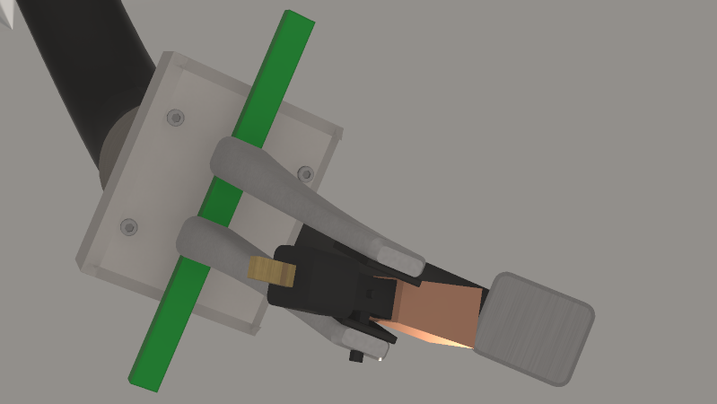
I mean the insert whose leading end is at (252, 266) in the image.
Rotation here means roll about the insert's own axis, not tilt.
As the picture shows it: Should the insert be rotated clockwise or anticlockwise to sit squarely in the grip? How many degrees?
Clockwise, 15.8 degrees

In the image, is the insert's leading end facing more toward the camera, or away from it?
Toward

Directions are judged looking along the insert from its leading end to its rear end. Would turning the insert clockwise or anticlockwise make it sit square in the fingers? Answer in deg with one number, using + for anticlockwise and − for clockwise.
-15.8
